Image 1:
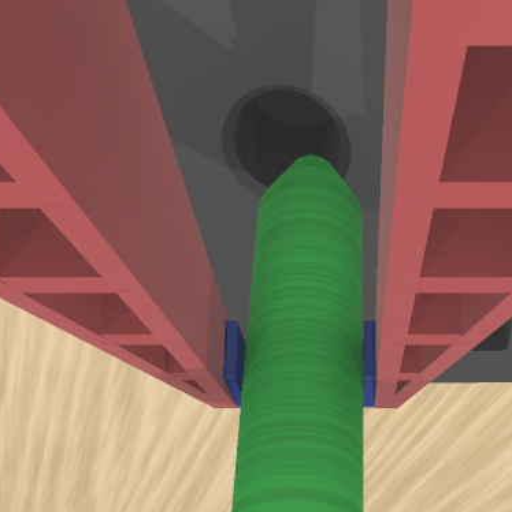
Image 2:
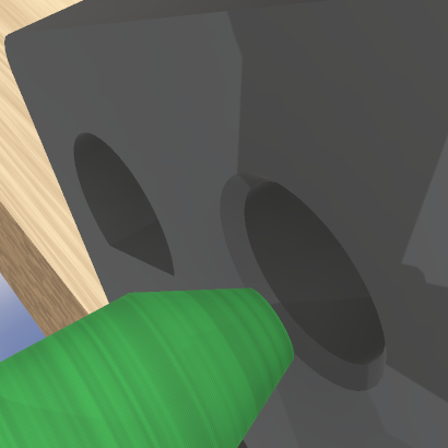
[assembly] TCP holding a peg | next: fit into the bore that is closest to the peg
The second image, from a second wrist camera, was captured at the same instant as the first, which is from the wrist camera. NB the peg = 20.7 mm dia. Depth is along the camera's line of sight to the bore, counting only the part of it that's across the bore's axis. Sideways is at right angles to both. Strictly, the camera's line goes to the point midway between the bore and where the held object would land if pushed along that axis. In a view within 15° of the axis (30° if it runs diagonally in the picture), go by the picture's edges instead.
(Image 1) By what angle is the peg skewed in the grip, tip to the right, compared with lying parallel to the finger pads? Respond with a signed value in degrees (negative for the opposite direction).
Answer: 0.0
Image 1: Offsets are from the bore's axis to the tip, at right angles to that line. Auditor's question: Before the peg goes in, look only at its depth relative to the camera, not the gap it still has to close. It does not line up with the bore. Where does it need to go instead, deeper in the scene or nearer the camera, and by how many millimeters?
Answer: Nearer the camera, 2 mm
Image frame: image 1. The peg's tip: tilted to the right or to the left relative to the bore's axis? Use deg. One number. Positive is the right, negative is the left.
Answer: -3.2
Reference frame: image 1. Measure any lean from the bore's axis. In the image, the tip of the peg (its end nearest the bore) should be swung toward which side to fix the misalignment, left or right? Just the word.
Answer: right
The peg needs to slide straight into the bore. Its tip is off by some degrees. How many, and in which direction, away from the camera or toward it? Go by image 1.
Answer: 5.2 degrees, toward the camera.
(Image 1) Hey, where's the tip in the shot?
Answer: (312, 174)
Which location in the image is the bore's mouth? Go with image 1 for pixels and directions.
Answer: (286, 150)
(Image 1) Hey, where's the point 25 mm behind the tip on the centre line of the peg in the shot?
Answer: (308, 266)
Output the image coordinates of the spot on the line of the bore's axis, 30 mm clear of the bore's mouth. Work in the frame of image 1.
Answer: (271, 247)
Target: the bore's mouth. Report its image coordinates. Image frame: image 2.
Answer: (294, 280)
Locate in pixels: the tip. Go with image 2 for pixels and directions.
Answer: (268, 324)
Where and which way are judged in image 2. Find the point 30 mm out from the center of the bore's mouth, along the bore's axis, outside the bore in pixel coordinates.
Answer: (57, 418)
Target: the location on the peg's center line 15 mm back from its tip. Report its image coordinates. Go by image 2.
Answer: (154, 388)
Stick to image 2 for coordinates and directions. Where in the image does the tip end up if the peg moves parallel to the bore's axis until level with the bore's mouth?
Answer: (289, 311)
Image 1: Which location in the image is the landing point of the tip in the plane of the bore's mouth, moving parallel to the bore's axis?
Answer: (313, 165)
